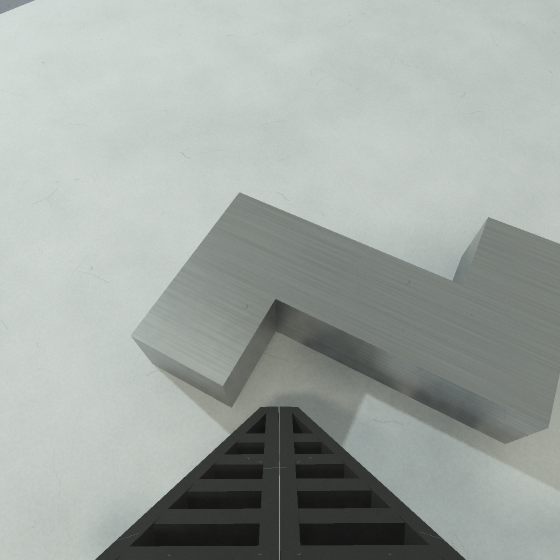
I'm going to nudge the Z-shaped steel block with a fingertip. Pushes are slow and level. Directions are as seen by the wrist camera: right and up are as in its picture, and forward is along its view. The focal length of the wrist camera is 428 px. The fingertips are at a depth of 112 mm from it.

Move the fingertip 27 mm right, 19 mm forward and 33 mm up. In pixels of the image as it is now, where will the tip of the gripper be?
[367, 299]

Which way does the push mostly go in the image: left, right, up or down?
up

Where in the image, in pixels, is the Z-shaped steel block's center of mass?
[363, 309]

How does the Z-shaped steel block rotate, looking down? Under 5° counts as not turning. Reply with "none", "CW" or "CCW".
none

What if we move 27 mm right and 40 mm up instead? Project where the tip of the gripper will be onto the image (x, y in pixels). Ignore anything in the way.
[382, 275]

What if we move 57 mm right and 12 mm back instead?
[524, 444]
